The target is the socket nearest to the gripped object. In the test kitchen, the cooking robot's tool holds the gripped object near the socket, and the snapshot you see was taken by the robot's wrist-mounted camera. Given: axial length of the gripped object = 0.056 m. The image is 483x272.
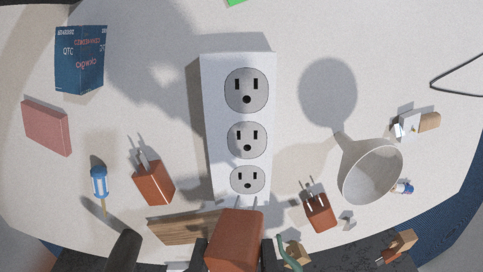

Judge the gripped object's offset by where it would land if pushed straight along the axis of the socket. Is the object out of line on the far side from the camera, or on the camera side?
On the camera side, 2.0 mm.
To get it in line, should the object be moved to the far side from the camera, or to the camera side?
To the far side from the camera, 2.0 mm.
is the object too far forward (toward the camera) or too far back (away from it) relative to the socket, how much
too far forward, 2.0 mm
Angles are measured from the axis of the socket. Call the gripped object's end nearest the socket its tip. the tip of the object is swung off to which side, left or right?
right
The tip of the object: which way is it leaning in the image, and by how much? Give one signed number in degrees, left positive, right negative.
-11.8°
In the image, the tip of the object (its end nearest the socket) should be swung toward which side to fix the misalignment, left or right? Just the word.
left
